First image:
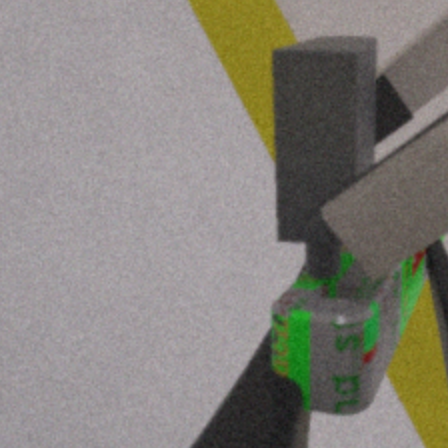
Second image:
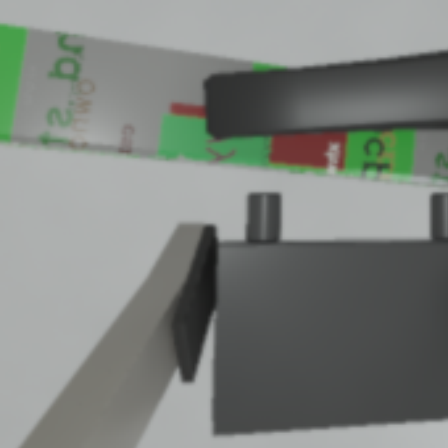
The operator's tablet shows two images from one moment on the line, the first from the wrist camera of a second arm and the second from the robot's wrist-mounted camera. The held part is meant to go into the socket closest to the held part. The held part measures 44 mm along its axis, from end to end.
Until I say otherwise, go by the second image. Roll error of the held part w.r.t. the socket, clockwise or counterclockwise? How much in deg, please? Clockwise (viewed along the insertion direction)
Counterclockwise, 10°
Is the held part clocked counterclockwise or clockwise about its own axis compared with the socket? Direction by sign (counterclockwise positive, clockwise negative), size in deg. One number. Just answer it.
10
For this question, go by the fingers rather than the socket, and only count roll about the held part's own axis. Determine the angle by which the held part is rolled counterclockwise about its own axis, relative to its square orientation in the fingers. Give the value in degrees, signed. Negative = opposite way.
-14
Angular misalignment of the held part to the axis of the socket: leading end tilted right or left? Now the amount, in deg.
Left, 5°
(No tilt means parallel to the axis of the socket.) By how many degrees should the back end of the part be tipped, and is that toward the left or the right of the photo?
5°, toward the left.
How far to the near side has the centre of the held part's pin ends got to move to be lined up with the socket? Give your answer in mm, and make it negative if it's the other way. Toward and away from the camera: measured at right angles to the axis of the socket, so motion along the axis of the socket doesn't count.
5.0
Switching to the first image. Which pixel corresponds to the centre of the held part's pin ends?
(335, 238)
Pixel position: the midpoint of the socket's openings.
(361, 259)
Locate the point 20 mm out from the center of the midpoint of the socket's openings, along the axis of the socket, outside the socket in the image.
(362, 169)
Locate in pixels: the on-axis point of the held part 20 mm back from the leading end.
(335, 153)
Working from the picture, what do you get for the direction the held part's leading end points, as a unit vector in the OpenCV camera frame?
[-0.02, 0.96, 0.29]
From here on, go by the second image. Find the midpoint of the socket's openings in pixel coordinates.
(398, 182)
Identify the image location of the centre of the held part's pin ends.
(357, 192)
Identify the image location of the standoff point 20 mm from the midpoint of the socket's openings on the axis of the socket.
(390, 284)
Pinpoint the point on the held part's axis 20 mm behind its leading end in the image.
(357, 292)
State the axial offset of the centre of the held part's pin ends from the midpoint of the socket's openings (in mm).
2.6 mm
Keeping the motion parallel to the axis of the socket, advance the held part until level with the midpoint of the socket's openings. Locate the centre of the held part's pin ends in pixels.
(358, 179)
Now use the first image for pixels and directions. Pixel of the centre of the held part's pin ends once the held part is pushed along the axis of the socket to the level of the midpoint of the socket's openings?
(335, 249)
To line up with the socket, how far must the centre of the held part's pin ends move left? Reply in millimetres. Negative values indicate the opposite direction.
-5.9
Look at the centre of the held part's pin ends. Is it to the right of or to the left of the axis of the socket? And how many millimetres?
Left, 5.9 mm
